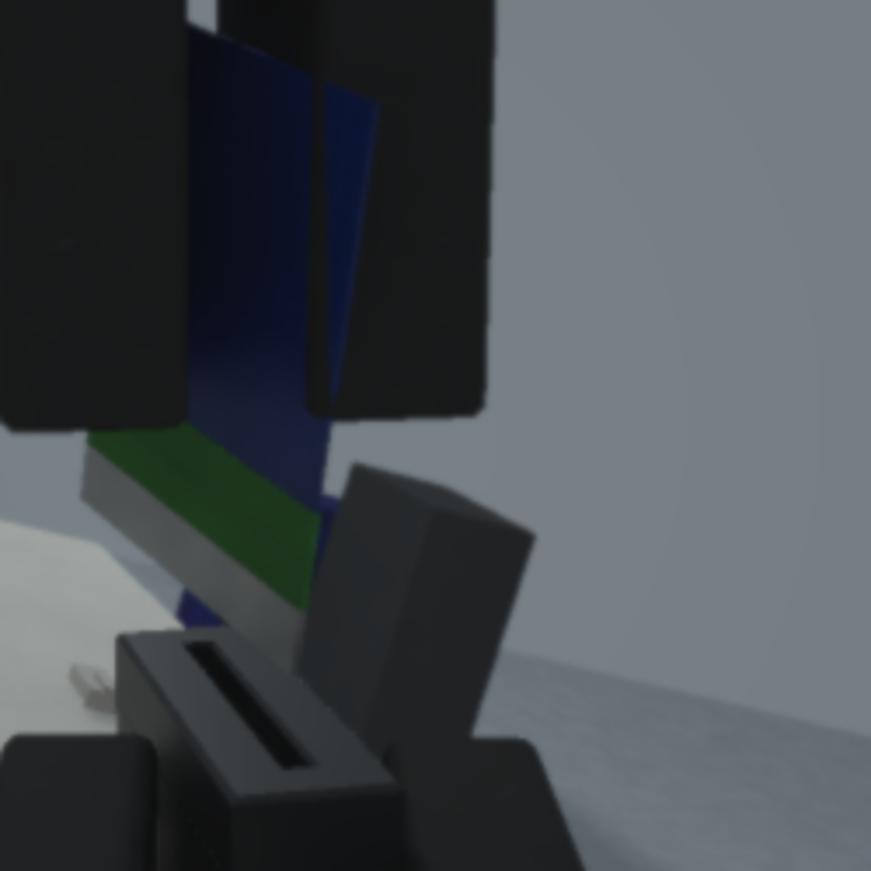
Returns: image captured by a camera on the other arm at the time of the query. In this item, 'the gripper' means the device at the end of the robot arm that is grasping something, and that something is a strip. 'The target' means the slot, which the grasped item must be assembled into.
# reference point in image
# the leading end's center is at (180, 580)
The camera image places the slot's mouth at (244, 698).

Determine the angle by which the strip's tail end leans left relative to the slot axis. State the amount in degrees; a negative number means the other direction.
-6.3
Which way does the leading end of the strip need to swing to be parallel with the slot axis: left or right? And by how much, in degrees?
right, 6.3 deg
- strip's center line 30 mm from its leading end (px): (239, 94)
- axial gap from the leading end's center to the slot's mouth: 8.6 mm
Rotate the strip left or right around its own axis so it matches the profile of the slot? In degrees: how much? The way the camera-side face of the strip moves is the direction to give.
left, 19.4 deg
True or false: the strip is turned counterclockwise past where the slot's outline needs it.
True
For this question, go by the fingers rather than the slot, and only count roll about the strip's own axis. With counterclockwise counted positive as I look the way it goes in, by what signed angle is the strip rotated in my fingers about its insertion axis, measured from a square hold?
19.9°
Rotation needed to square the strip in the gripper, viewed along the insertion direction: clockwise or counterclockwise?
Clockwise
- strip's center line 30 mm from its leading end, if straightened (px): (181, 77)
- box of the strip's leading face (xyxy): [84, 501, 292, 671]
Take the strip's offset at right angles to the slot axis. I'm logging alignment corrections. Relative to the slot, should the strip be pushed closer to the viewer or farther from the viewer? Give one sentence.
It should be pushed farther from the viewer.
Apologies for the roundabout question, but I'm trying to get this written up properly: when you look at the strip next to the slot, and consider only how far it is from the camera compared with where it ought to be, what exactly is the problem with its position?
It's too close to the camera
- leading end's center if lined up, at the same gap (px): (244, 566)
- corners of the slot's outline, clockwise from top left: (185, 643), (210, 641), (314, 765), (285, 767)
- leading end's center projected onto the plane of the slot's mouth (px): (180, 716)
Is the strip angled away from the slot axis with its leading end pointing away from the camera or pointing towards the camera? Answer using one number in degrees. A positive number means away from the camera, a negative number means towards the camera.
12.1
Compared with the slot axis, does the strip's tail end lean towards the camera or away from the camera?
towards
